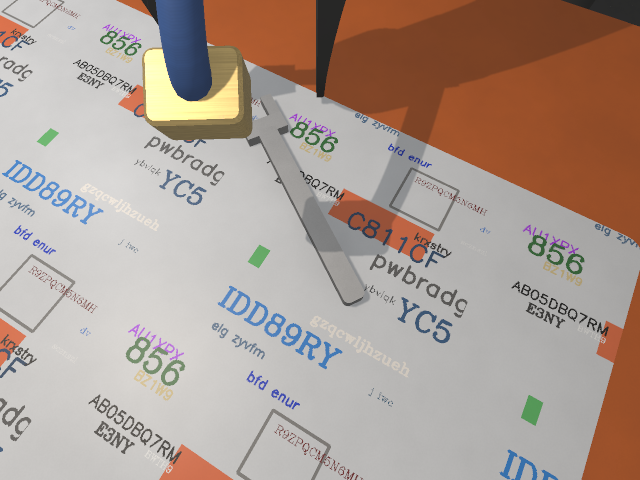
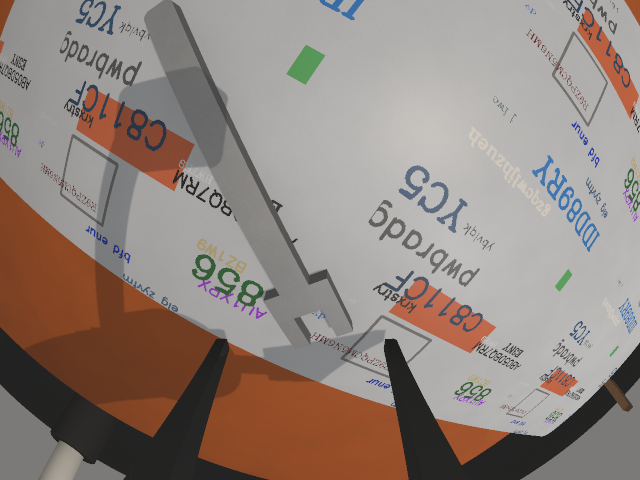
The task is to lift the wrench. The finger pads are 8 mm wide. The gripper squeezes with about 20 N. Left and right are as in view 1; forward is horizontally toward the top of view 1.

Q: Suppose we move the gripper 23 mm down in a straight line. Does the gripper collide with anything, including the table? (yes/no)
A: yes
